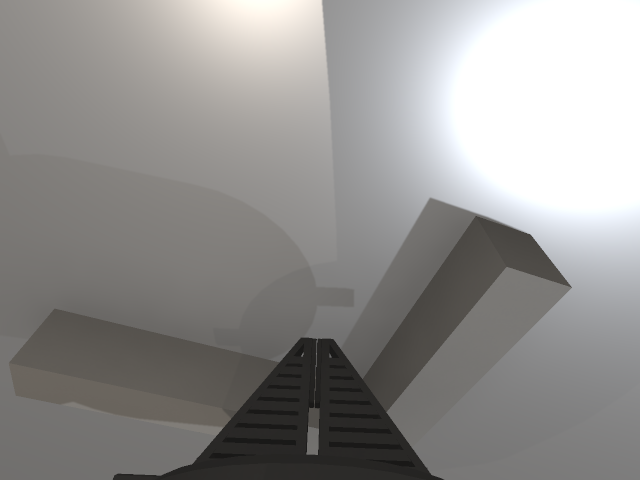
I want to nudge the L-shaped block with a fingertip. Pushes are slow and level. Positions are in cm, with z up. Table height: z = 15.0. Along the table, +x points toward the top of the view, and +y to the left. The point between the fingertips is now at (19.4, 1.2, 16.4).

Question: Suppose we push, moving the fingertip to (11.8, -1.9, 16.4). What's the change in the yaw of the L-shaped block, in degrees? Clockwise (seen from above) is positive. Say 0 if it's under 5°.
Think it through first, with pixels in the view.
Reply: The push goes from (317, 341) to (385, 454).
In the view, it goes mostly down.
The center of mass is at (303, 377).
The push's line passes right of the center of mass.
Pushing down, right of the center of mass, turns it clockwise.
Answer: 20

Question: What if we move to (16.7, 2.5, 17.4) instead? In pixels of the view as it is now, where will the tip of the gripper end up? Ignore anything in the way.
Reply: (280, 412)

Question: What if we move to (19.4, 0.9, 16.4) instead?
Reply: (327, 341)

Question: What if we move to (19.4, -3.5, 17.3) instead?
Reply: (463, 366)
